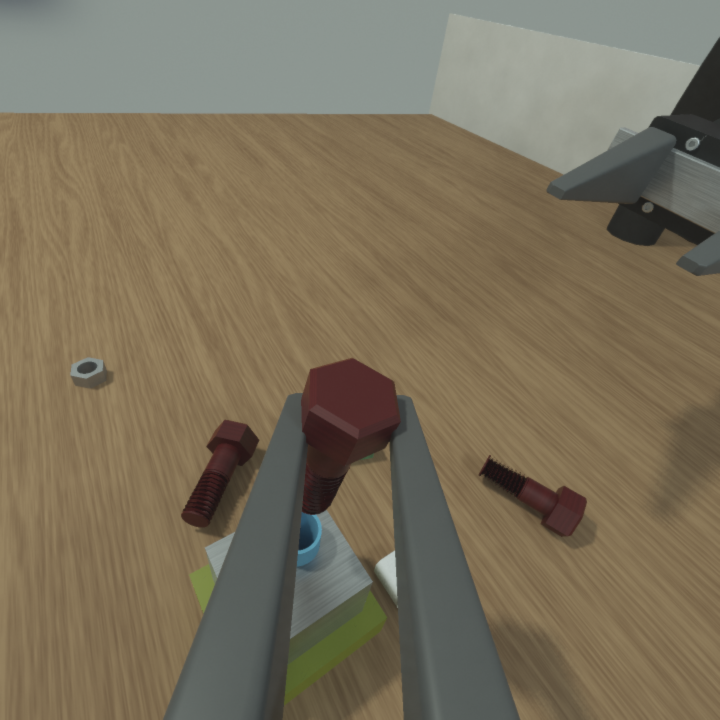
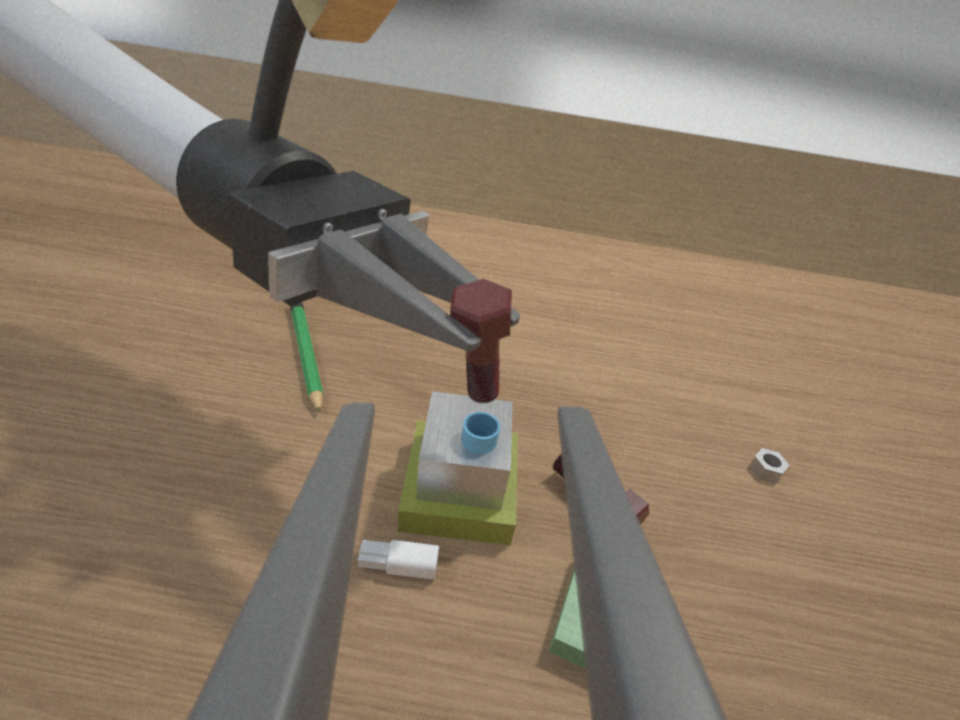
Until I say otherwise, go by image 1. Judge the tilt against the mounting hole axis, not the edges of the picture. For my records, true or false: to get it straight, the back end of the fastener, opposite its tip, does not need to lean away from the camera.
False
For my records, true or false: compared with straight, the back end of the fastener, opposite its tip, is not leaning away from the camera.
True
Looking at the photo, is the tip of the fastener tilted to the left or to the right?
To the left.
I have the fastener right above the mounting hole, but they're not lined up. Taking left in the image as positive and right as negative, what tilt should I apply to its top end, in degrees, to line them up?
9°
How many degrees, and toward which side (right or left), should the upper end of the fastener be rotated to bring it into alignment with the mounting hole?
9° to the left
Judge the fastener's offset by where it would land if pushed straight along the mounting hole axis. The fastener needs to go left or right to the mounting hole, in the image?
Left
